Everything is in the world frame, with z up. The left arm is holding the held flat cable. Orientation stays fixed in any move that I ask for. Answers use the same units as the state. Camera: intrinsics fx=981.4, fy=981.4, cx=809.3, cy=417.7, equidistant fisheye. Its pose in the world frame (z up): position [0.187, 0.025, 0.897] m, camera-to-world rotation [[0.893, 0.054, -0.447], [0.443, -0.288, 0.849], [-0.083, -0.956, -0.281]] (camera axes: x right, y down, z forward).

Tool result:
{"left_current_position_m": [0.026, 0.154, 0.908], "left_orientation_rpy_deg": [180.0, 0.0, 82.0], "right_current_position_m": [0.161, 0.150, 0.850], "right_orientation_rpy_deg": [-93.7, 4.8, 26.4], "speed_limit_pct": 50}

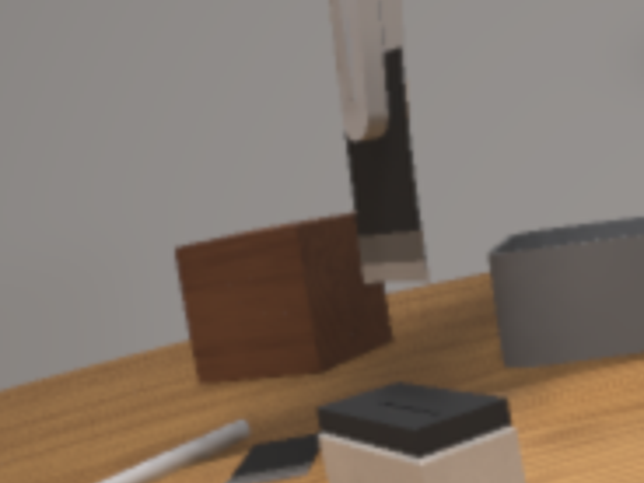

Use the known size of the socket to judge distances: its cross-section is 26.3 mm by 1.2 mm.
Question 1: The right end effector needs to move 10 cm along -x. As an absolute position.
[0.061, 0.150, 0.850]

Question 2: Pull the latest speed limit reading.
50%
